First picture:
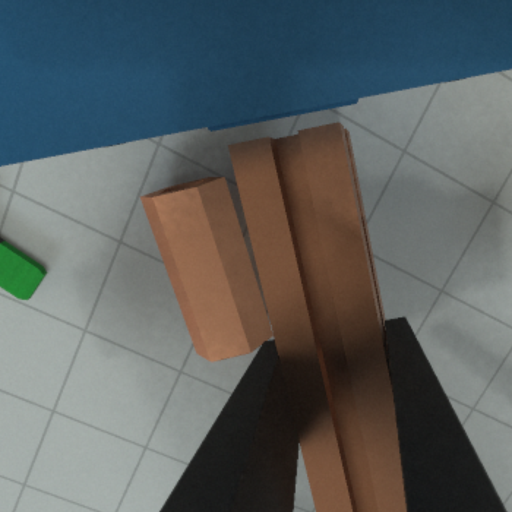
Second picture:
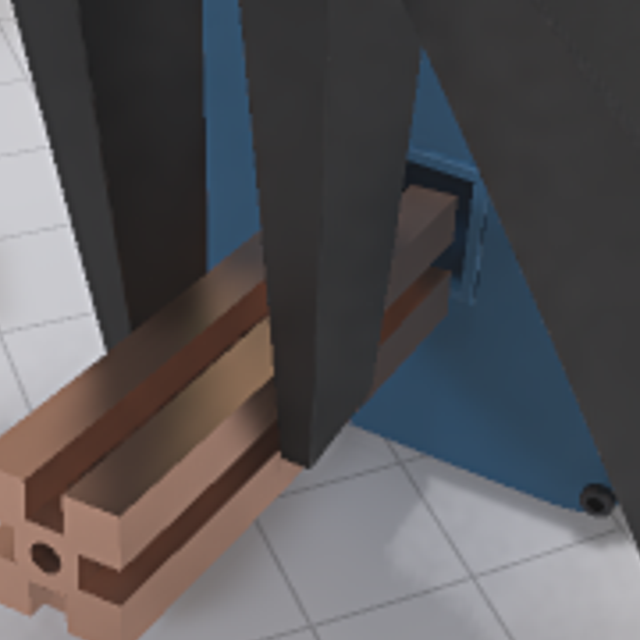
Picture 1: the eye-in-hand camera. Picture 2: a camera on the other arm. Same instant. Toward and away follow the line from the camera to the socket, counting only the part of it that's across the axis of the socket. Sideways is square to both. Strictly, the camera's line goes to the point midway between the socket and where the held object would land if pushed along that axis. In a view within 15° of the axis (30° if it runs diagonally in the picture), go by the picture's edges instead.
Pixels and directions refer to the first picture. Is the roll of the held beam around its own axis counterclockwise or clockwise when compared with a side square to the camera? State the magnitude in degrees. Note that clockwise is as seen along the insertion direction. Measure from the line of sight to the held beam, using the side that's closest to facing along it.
counterclockwise, 8°

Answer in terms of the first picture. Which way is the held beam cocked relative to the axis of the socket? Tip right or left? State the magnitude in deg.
0°

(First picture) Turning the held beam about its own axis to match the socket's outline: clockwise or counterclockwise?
clockwise

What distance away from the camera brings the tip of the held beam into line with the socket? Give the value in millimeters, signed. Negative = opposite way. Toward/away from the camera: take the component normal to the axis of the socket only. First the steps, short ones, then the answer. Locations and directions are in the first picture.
The first picture: tip at (292, 137), socket at (287, 114)
The second picture: tip at (392, 240), socket at (405, 216)
Let g be the gap along the axis, d the offset away from the first picture's camera, and s the offset to the right in the first picture
s ≈ 0.1 mm
In the first picture it looks 4.1 mm out along the axis: 1.0 g - 0.03 d = 4.1
In the second picture it looks 4.0 mm out along the axis: 0.67 g + 0.67 d - 0.3 s = 4.0
Solving: g = 4.2 mm, d = 1.9 mm
So: -1.9

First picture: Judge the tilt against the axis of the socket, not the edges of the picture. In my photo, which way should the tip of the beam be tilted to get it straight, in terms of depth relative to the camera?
Toward the camera

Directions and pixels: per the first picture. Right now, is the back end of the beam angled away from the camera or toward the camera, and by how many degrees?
Toward the camera, 9 degrees
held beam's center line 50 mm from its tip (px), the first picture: (346, 389)
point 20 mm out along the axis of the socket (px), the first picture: (311, 223)
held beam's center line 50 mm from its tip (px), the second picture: (227, 395)
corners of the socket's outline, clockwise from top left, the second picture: (348, 140), (474, 181), (460, 292), (341, 249)
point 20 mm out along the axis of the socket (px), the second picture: (344, 288)
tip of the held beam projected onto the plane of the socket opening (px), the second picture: (404, 226)
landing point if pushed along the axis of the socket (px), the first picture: (287, 114)
